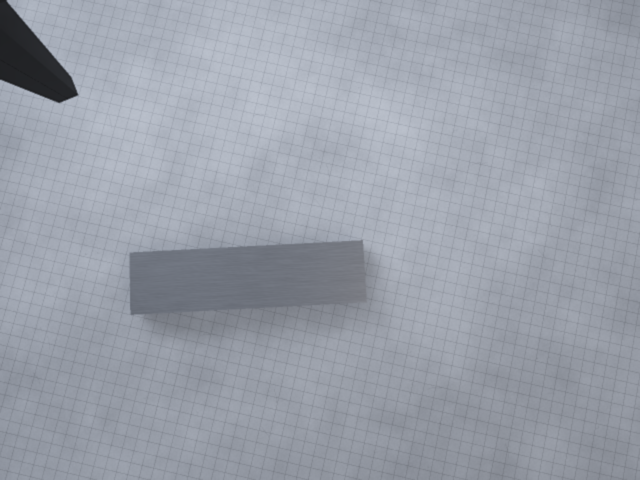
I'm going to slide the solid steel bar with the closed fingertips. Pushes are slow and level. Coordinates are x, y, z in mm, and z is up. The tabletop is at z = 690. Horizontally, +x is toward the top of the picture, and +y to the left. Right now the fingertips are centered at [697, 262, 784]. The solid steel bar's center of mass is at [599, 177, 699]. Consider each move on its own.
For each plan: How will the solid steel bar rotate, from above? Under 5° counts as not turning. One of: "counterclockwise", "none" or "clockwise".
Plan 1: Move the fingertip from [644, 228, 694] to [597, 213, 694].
counterclockwise
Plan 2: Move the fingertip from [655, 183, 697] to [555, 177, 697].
counterclockwise
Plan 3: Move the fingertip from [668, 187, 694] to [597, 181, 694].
counterclockwise
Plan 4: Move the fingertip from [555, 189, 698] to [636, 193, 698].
clockwise
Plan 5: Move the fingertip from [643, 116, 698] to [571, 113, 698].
clockwise
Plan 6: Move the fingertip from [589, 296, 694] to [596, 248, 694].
none
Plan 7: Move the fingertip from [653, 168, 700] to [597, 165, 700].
clockwise
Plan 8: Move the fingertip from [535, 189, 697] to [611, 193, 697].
clockwise
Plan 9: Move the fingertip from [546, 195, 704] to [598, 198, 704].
clockwise
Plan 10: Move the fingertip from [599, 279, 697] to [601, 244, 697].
none
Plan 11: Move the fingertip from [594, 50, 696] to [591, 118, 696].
none
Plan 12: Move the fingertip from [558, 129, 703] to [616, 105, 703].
counterclockwise
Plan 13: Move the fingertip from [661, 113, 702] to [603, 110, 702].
clockwise
